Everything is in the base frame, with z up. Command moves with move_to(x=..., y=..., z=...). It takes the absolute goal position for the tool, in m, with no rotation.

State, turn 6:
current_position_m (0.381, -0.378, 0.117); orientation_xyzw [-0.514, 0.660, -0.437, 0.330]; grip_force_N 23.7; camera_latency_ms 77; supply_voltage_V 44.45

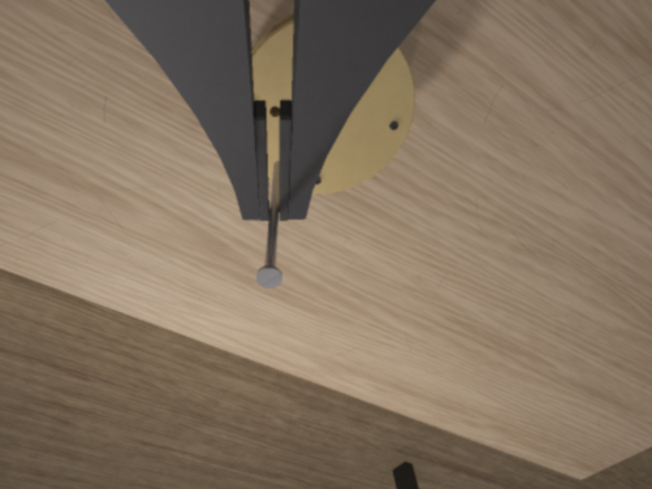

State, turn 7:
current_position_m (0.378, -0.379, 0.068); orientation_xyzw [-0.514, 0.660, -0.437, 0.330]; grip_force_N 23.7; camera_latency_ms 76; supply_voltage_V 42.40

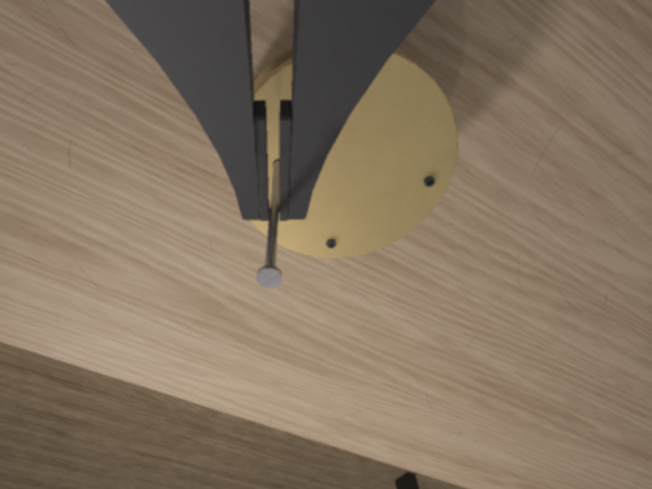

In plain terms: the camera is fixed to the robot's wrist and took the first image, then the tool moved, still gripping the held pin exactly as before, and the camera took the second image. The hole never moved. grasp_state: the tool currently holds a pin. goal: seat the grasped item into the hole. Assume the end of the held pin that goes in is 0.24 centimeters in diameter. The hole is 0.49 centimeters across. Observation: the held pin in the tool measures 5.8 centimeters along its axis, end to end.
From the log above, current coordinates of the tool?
(0.378, -0.379, 0.068)
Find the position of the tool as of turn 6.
(0.381, -0.378, 0.117)
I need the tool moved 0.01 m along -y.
move_to(x=0.378, y=-0.389, z=0.068)
